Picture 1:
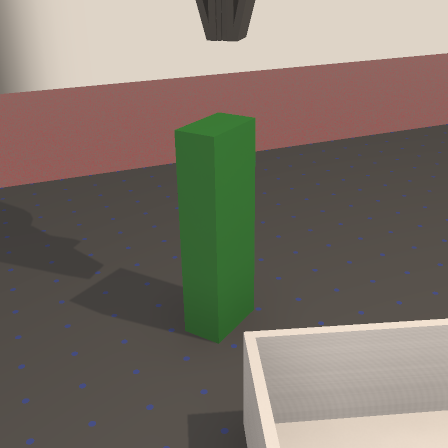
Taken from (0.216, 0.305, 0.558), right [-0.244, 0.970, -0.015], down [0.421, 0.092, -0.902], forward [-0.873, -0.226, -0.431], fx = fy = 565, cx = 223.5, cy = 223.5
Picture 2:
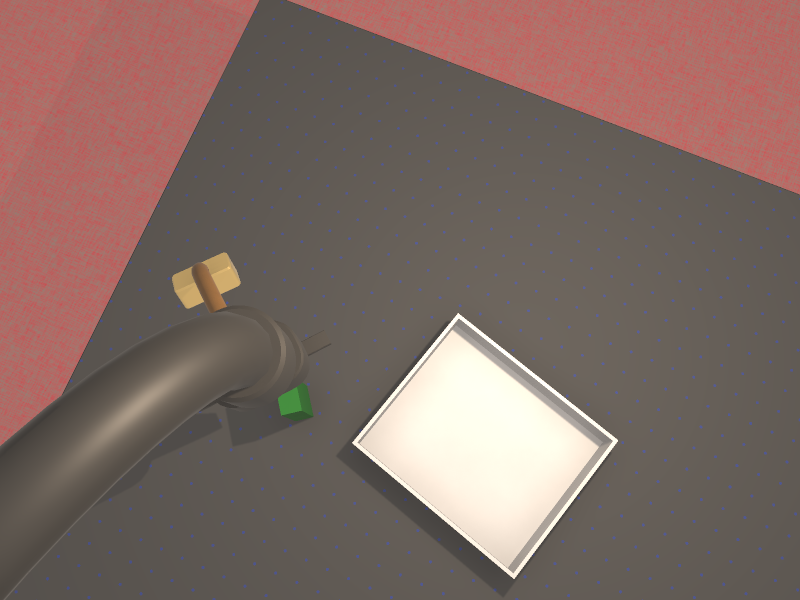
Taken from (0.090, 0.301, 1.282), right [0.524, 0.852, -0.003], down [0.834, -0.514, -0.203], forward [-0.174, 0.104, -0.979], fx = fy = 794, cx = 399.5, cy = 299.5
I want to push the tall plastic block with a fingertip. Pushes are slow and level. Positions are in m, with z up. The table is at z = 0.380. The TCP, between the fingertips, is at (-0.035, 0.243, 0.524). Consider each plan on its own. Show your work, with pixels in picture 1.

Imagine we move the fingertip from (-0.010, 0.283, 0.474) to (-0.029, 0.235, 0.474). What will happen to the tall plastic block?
Center of mass: (218, 229)
Path: (306, 173) to (208, 151)
The push is 0.094 m up, and the edge of the base is 0.011 m past the center of mass.
Tipping takes table friction over about 0.1, and most tables have more.
Answer: It starts to tip over.

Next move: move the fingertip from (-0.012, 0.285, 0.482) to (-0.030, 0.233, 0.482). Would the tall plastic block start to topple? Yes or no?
Center of mass: (218, 229)
Path: (312, 153) to (204, 134)
The push is 0.102 m up, and the edge of the base is 0.011 m past the center of mass.
Tipping takes table friction over about 0.1, and most tables have more.
Answer: Yes

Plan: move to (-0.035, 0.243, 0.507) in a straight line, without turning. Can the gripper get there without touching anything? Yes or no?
Path of the gripper's tip: (226, 38) to (227, 78)
Height above the table: 0.144 m to 0.127 m
Nothing is in the way.
Answer: Yes
